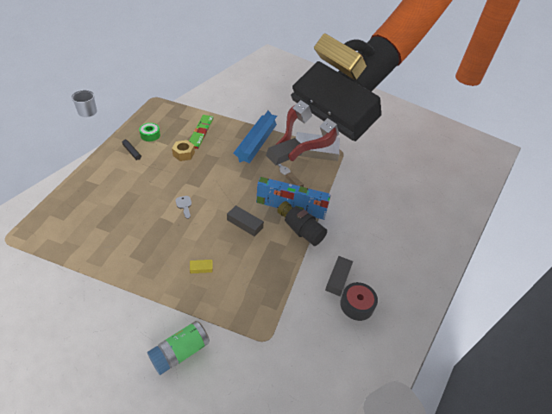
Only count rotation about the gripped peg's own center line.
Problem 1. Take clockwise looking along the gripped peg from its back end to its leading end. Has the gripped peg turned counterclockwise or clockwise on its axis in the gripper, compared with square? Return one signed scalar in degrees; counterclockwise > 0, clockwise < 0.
+7.5
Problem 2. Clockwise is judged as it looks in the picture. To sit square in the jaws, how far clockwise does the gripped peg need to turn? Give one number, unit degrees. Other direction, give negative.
-7.5
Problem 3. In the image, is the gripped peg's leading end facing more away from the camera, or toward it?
Toward
